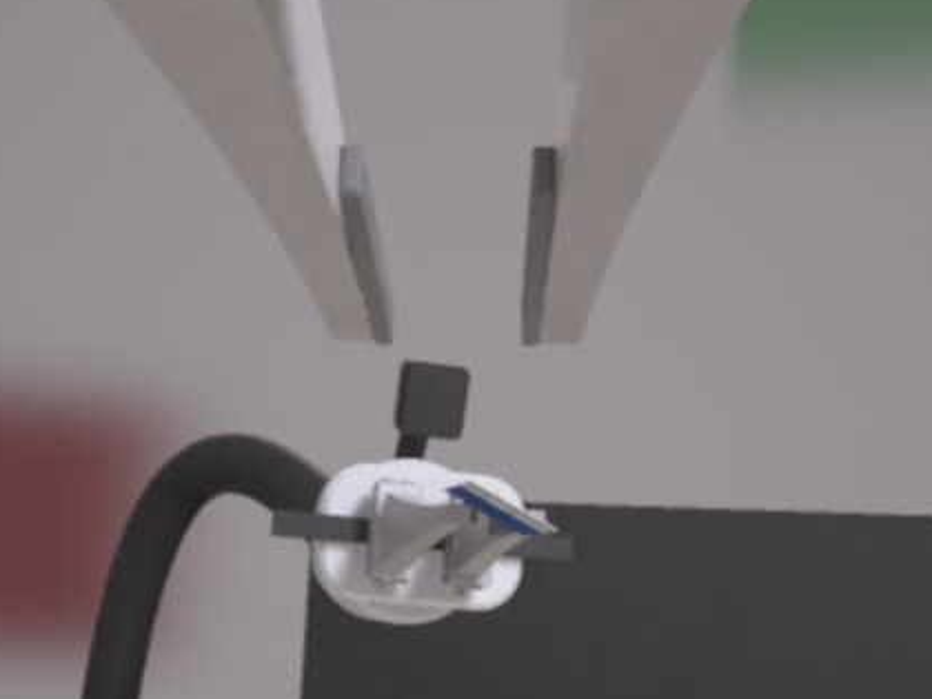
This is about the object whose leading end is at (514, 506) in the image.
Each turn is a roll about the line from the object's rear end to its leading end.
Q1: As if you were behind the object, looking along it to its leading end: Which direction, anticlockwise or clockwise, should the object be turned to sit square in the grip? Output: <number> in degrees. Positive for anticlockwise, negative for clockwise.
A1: -23.3
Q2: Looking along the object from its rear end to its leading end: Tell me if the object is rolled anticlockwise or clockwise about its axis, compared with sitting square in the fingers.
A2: Anticlockwise
